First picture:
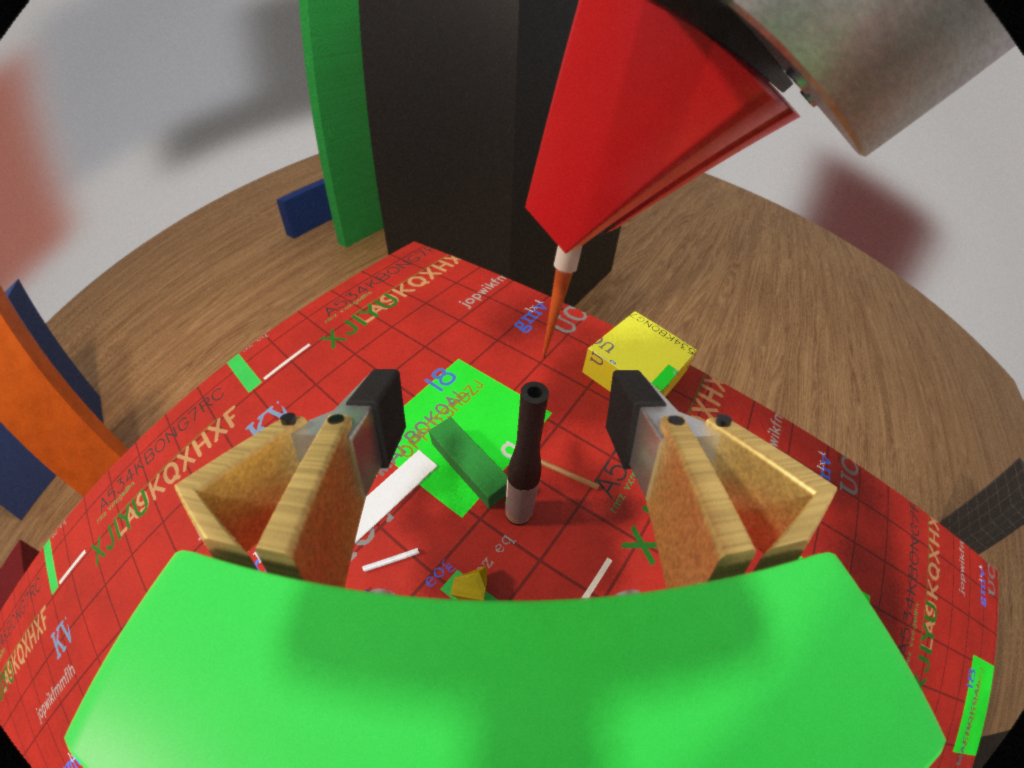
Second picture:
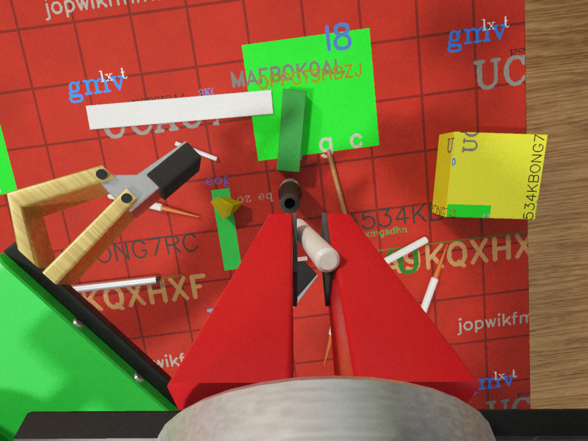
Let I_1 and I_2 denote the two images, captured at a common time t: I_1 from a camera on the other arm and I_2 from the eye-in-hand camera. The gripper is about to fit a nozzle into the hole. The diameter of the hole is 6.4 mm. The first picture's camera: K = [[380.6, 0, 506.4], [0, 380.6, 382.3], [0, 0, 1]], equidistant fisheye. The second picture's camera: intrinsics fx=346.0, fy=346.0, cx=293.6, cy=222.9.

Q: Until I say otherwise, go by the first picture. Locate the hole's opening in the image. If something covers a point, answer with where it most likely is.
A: [534, 392]
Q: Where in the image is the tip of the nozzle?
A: [543, 357]
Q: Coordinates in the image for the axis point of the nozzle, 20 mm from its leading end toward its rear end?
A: [554, 311]
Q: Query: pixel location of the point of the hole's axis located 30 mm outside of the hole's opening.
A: [541, 337]
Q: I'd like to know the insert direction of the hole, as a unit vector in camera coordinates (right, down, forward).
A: [-0.02, 0.66, 0.75]
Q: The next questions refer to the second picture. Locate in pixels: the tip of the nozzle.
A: [286, 214]
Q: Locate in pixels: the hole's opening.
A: [289, 203]
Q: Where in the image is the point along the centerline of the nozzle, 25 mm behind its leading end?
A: [294, 222]
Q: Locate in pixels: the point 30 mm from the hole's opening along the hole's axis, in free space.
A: [289, 210]
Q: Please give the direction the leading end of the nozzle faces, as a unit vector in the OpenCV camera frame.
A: [-0.15, -0.17, 0.97]
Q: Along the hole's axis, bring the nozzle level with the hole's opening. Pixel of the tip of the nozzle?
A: [287, 208]
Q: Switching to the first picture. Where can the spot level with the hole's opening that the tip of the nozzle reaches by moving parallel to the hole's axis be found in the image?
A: [538, 397]
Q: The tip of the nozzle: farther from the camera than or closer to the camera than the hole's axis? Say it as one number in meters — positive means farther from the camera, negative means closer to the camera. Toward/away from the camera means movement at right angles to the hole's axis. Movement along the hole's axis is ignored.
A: -0.0028
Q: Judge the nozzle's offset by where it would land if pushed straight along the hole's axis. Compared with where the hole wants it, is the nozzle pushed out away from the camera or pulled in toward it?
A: Pulled in
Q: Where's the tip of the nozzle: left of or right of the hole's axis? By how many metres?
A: 0.0016 m right
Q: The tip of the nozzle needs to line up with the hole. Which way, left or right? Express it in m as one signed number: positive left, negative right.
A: 0.0016
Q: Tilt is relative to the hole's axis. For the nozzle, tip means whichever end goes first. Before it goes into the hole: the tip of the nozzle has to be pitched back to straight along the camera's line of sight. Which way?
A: Away from the lens
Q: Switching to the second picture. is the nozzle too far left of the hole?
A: yes
